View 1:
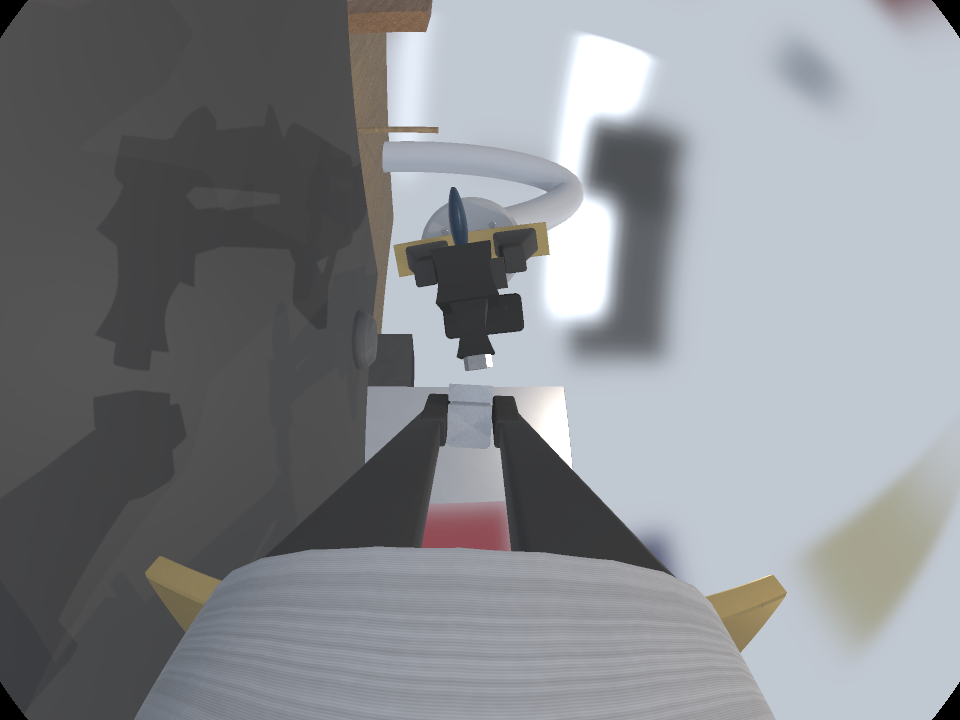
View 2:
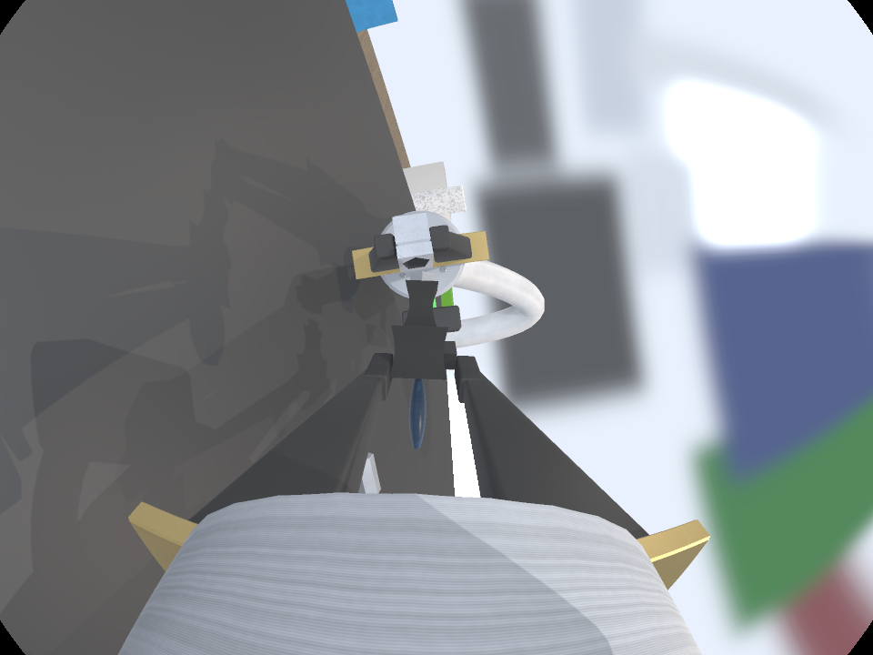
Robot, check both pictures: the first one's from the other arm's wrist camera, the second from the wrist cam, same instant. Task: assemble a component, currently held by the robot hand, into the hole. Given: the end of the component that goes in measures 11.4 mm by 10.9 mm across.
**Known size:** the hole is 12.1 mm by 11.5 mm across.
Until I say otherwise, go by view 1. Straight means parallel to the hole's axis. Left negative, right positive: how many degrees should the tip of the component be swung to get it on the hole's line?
-11°
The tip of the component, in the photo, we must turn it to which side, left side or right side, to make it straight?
left
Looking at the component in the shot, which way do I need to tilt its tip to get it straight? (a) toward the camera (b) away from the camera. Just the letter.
a
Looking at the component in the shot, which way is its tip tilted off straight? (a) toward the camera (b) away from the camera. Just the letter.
b
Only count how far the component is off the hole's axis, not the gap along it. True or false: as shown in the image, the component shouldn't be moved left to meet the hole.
False
